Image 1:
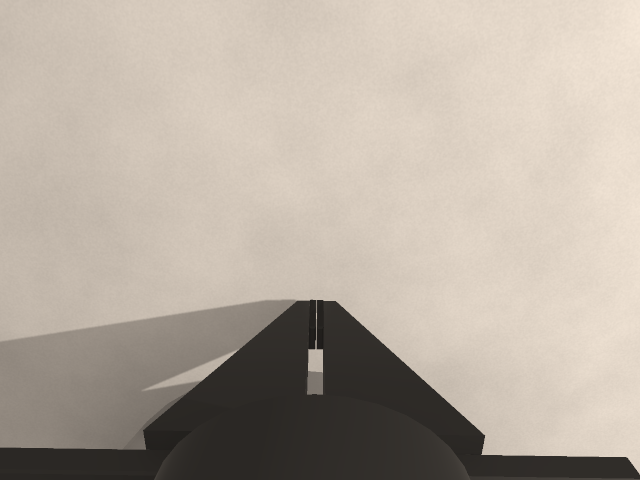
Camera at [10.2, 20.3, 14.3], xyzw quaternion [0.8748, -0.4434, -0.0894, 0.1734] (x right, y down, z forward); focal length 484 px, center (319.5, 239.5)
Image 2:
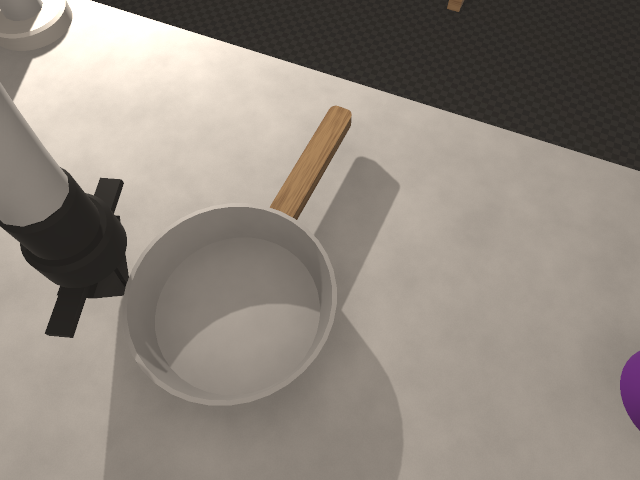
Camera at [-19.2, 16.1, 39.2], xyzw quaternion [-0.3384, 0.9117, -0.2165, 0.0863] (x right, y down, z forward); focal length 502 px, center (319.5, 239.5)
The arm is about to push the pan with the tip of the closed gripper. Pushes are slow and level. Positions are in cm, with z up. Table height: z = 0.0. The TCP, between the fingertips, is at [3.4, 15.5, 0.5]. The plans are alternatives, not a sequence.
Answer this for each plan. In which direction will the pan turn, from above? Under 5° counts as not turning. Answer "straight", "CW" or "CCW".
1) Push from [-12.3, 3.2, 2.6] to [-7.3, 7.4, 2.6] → straight
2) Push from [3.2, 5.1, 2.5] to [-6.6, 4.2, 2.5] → CW
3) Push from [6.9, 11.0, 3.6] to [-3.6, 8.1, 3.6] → CW
